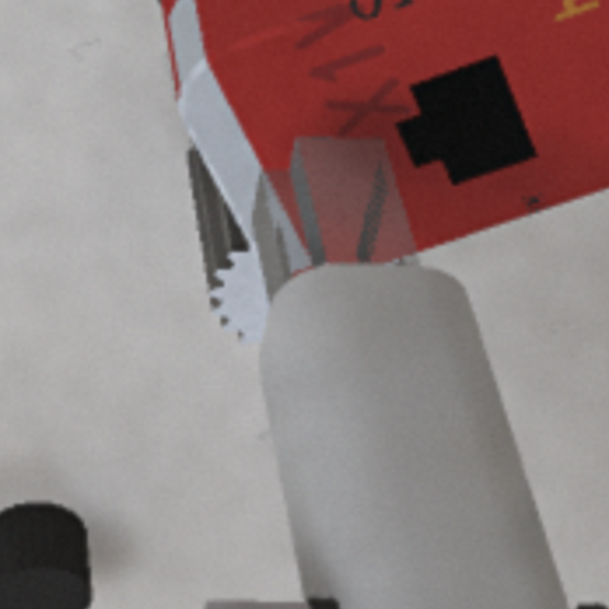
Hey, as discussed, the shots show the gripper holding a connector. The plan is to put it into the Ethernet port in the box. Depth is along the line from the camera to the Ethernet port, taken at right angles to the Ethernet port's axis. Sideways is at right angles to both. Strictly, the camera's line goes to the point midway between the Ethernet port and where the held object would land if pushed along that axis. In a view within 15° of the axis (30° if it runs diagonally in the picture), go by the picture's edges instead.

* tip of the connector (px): (326, 194)
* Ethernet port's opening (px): (474, 121)
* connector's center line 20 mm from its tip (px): (374, 380)
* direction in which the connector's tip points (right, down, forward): [-0.01, -0.61, 0.79]
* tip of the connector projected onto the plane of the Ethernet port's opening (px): (309, 126)
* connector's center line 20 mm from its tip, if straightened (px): (373, 391)
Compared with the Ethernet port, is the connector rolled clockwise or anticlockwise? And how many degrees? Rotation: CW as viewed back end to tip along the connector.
29 degrees clockwise
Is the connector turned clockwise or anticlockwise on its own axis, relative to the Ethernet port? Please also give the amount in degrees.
29 degrees clockwise
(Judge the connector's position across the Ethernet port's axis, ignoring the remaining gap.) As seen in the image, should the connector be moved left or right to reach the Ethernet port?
Right
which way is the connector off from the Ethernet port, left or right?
left
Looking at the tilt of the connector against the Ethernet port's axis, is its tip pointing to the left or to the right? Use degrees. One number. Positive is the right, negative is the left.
-1
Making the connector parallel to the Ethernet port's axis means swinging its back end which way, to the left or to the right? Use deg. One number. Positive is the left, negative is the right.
1
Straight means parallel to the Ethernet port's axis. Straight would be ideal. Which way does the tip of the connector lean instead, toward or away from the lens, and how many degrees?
Away from the lens, 3°
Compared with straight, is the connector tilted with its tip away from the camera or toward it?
It's tilted with its tip away from the camera.
